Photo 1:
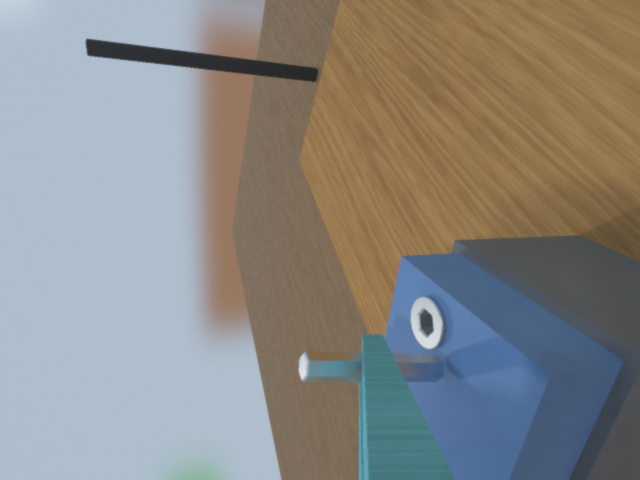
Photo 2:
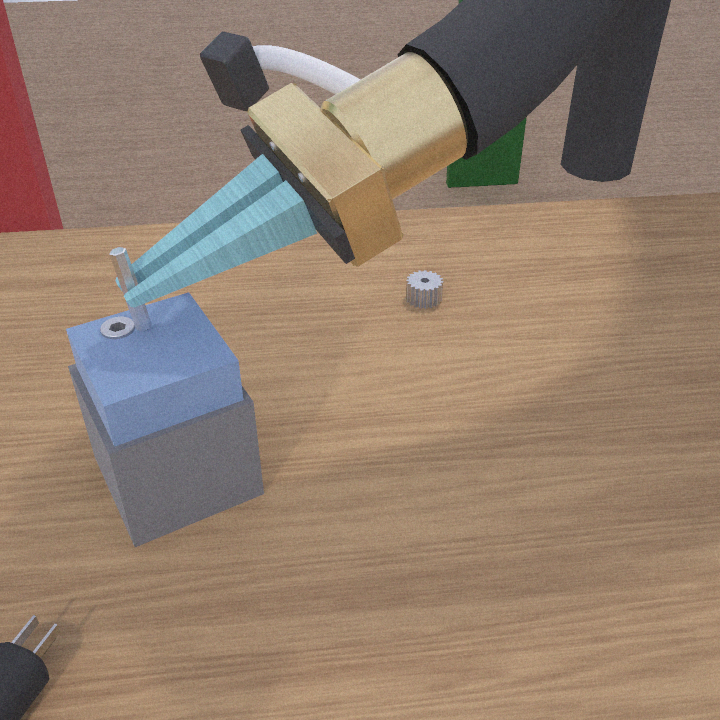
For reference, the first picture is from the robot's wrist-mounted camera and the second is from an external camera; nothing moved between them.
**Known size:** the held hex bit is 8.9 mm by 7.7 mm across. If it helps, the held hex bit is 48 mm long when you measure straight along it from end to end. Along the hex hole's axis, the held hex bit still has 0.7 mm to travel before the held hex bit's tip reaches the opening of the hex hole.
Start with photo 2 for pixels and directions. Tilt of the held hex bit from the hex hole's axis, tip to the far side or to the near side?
Near side
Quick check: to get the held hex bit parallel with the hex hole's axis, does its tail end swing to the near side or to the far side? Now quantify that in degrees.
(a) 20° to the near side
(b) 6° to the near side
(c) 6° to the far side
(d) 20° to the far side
b
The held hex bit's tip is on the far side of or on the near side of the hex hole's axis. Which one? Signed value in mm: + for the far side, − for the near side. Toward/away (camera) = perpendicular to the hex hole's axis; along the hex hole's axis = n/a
-7.6
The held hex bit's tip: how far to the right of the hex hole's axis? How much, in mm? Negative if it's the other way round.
13.7
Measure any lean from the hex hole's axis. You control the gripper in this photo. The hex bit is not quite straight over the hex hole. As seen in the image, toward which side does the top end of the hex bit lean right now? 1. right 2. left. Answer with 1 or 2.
2
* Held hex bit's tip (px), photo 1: (437, 368)
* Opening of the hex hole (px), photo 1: (425, 322)
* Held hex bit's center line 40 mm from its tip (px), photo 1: (326, 366)
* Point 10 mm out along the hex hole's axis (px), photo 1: (400, 325)
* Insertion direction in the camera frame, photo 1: [0.93, -0.03, 0.37]
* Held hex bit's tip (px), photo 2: (144, 327)
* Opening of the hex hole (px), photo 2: (117, 326)
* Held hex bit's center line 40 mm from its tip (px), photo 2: (121, 263)
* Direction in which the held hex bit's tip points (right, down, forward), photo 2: [0.14, 0.80, 0.58]
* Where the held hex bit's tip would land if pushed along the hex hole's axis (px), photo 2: (144, 328)
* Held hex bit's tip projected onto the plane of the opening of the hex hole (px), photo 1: (439, 367)
